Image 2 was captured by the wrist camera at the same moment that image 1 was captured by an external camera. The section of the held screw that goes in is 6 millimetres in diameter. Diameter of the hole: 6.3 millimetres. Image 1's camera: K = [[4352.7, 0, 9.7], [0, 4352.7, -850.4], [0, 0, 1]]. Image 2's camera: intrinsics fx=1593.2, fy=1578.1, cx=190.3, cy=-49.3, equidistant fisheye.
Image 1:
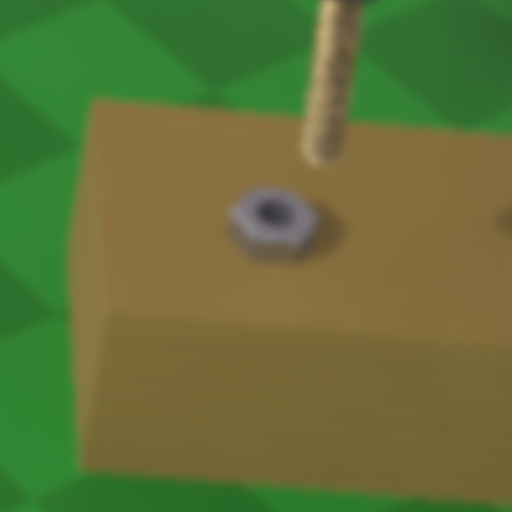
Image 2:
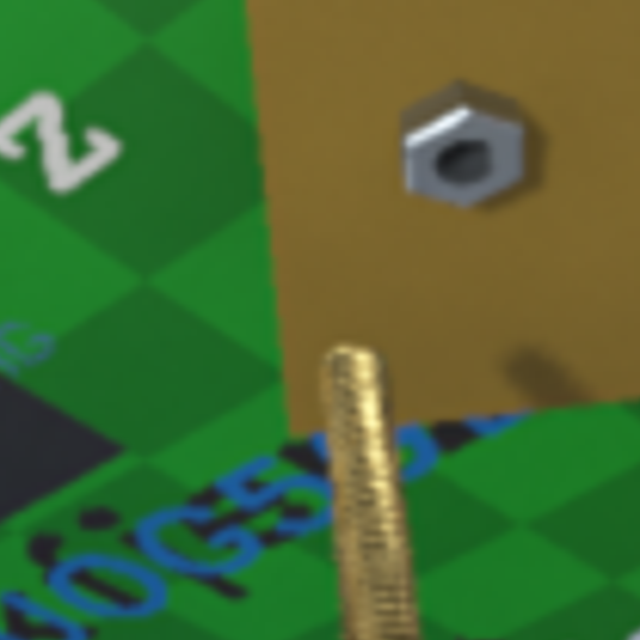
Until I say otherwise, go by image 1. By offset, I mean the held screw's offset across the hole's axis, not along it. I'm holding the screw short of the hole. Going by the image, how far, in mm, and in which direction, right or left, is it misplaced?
5.0 mm, right

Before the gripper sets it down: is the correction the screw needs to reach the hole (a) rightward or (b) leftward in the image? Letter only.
b

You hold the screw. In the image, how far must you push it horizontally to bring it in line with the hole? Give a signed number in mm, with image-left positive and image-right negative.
+5.0 mm

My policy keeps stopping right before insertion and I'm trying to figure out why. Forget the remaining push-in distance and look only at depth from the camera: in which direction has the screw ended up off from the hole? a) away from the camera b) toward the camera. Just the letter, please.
b

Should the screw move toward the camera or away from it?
away

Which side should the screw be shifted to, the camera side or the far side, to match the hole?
The far side, 12.3 mm.
